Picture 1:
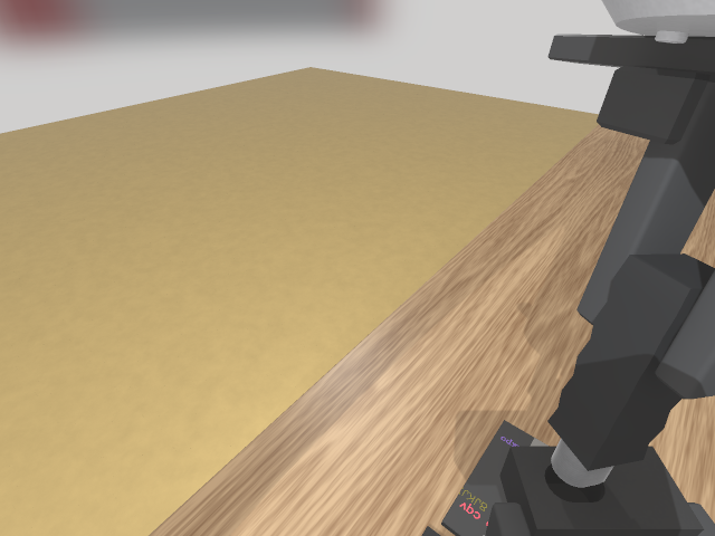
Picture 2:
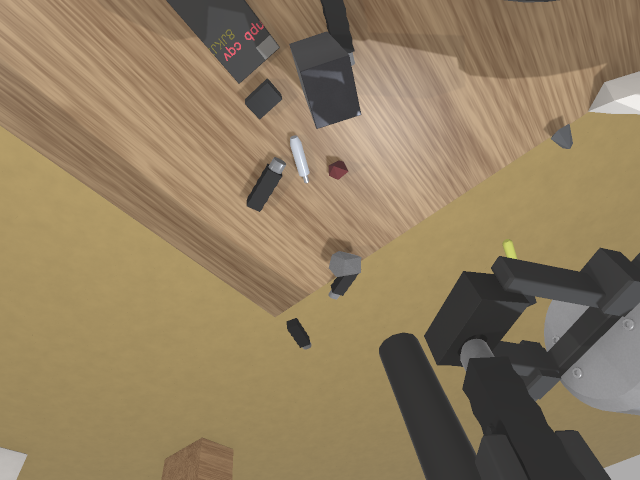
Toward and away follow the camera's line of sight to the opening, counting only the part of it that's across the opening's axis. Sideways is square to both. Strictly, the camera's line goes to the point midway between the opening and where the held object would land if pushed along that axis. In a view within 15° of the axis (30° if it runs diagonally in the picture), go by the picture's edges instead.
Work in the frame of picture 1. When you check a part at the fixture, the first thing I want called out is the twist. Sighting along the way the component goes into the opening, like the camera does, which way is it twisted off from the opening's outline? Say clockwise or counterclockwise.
counterclockwise

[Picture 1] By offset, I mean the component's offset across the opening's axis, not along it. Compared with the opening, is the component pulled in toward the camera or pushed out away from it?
Pushed out

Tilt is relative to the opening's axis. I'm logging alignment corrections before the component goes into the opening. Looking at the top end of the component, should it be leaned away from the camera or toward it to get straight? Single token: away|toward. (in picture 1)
toward

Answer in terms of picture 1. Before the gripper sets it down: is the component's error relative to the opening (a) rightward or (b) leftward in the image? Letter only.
b

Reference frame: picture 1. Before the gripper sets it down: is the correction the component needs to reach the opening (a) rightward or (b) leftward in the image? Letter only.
a
